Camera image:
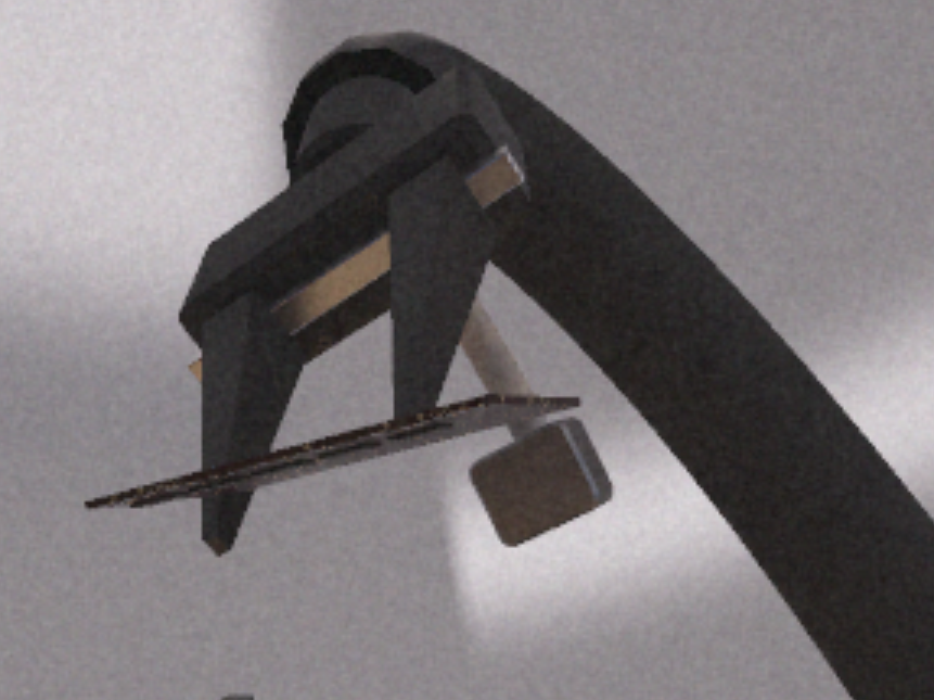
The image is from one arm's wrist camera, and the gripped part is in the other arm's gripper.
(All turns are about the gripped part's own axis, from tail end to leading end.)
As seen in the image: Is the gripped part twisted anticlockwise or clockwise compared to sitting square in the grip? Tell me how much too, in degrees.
16.0° clockwise

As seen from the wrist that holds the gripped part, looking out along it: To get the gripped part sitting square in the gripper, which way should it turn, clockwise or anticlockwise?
Clockwise

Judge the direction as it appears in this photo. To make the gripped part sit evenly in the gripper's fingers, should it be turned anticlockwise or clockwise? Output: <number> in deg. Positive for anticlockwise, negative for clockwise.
16.0

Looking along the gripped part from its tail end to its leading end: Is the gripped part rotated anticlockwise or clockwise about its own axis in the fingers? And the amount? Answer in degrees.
16.0° anticlockwise
